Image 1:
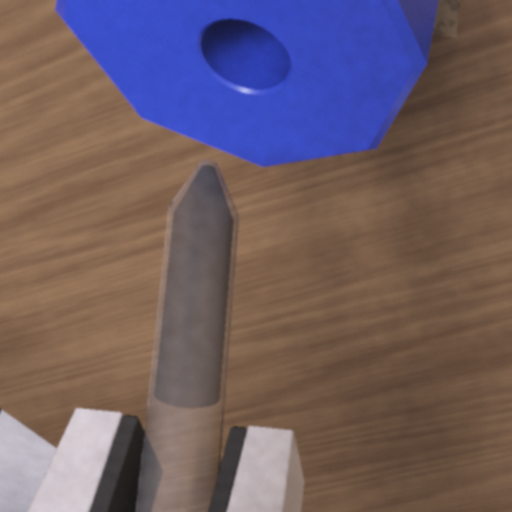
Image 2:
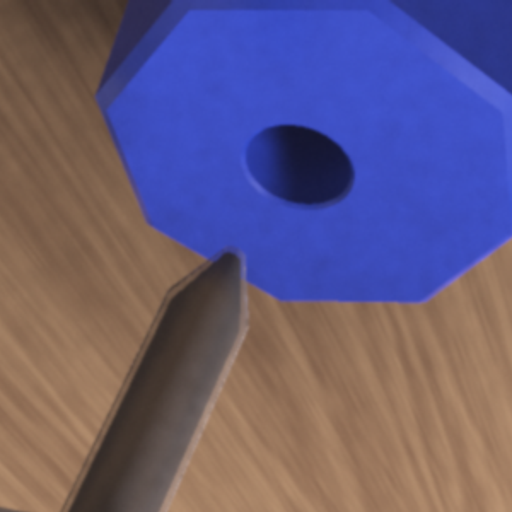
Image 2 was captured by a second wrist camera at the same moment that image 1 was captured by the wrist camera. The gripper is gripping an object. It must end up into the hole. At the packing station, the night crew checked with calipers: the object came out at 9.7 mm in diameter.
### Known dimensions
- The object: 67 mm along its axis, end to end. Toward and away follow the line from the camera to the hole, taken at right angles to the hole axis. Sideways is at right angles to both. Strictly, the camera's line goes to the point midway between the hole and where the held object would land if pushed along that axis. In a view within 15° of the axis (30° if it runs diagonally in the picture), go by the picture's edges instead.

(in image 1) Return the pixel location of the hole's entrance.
(244, 57)
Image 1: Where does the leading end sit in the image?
(208, 164)
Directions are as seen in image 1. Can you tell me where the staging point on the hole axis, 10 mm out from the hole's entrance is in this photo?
(229, 102)
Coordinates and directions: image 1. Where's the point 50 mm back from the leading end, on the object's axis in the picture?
(179, 486)
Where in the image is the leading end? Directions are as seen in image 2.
(234, 252)
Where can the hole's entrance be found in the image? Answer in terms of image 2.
(298, 168)
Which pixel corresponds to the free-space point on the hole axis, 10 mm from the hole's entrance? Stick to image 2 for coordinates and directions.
(285, 225)
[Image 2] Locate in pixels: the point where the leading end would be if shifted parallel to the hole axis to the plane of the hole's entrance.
(260, 145)
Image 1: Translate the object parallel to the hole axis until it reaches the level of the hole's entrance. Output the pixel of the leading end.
(236, 81)
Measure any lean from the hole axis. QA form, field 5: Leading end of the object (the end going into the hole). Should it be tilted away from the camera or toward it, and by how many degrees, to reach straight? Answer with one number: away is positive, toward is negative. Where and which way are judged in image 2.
7.5°
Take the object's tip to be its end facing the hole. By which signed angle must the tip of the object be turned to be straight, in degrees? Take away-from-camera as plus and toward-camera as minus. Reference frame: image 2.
+7.5°
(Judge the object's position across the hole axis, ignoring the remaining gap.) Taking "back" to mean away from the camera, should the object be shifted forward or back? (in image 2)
back
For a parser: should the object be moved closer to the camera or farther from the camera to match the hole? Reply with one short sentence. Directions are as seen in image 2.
It should be moved farther from the camera.
